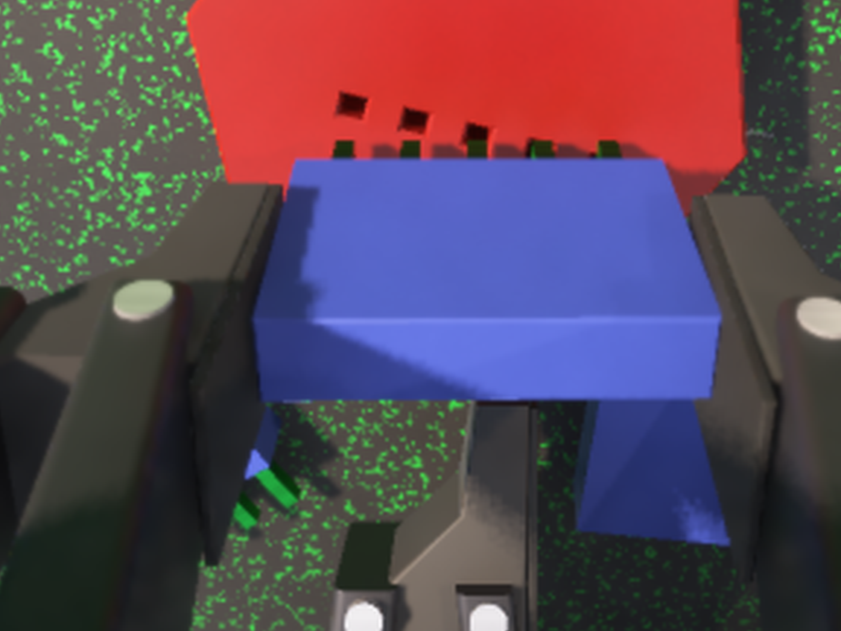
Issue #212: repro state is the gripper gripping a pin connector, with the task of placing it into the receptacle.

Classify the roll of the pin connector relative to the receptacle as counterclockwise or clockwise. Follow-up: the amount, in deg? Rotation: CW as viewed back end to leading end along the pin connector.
Counterclockwise, 14°
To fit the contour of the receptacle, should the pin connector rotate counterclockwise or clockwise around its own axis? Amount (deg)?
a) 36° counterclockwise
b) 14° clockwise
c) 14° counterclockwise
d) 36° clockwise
b
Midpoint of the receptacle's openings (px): (477, 138)
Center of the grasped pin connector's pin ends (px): (476, 149)
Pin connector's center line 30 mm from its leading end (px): (485, 307)
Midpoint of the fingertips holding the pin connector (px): (485, 263)
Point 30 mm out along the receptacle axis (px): (469, 286)
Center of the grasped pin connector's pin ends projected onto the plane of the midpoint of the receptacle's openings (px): (477, 137)
